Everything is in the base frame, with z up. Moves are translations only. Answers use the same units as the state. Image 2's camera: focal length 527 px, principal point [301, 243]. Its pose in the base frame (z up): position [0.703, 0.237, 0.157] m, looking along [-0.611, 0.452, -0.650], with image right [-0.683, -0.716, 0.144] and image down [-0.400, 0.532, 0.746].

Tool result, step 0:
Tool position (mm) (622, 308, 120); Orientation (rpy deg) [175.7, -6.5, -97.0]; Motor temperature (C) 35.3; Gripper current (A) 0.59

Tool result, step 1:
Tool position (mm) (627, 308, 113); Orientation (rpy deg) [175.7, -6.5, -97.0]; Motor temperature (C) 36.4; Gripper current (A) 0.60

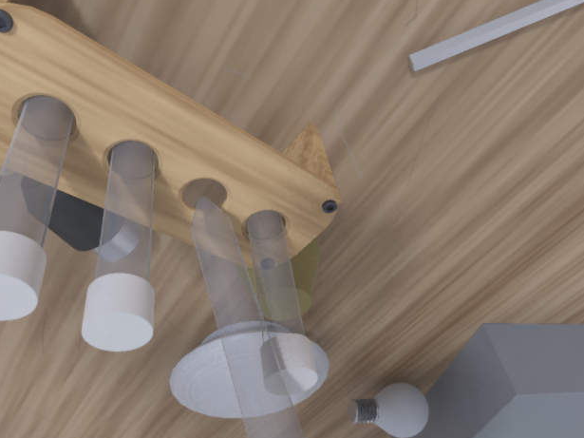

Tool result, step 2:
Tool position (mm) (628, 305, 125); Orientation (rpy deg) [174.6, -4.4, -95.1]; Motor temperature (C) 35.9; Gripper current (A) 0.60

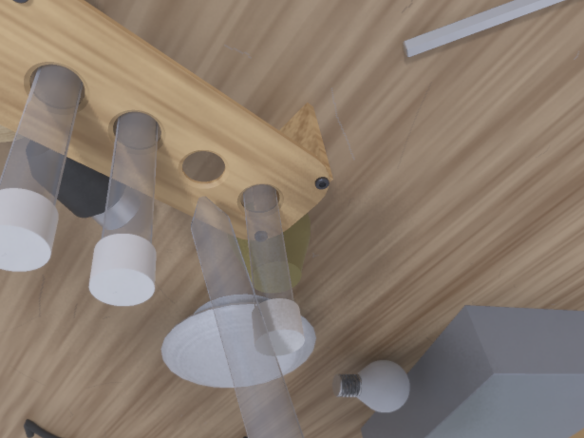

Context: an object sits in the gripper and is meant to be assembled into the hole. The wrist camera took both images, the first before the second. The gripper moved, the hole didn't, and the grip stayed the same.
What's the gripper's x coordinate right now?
628 mm
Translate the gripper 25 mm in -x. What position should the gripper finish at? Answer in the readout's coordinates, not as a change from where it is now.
(603, 305, 125)
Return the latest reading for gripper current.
0.60 A
